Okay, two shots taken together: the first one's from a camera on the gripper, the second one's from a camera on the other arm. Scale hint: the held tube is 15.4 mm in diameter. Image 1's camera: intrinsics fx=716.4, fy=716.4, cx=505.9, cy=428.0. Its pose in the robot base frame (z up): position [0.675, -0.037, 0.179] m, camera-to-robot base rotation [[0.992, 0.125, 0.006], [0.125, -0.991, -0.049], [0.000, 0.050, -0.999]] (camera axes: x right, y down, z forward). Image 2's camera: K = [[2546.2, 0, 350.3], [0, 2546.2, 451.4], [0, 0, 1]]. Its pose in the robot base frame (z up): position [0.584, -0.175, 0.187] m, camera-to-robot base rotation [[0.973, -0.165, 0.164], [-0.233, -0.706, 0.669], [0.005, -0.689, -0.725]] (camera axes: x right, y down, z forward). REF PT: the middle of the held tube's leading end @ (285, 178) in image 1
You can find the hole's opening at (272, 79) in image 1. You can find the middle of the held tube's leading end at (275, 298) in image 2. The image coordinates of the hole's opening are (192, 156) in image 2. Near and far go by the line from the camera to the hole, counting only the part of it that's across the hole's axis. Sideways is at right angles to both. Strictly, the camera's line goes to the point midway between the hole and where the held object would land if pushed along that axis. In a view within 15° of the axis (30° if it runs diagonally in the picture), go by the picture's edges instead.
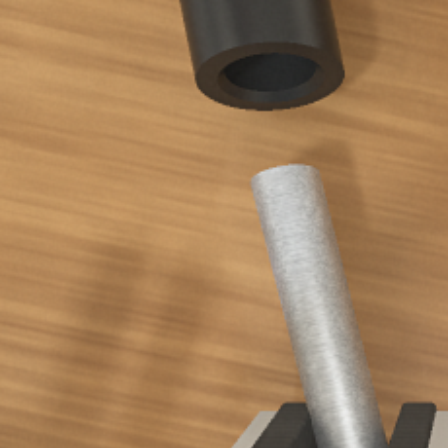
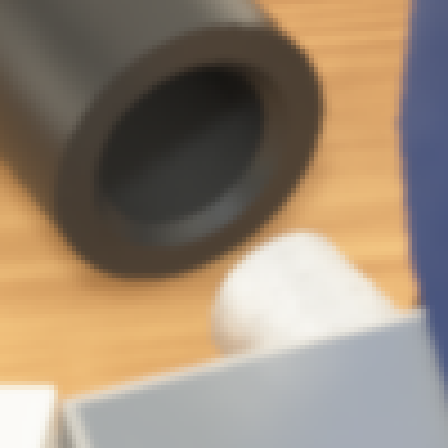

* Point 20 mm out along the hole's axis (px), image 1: (290, 170)
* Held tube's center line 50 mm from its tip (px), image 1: (340, 395)
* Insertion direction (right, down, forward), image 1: [-0.18, -0.98, -0.05]
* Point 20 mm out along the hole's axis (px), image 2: (290, 269)
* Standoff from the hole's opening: 20.5 mm
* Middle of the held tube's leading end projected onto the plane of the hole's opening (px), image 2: (176, 182)
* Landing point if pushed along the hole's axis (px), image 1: (267, 86)

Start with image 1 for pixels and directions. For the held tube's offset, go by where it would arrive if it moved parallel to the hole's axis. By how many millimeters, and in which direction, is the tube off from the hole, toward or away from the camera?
3.0 mm away from the camera

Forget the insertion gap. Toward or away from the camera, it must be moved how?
Toward the camera

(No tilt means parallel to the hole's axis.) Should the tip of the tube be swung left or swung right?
It should be swung right.

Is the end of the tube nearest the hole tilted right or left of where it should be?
left

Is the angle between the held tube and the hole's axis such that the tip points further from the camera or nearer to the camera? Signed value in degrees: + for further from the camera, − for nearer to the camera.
0.8
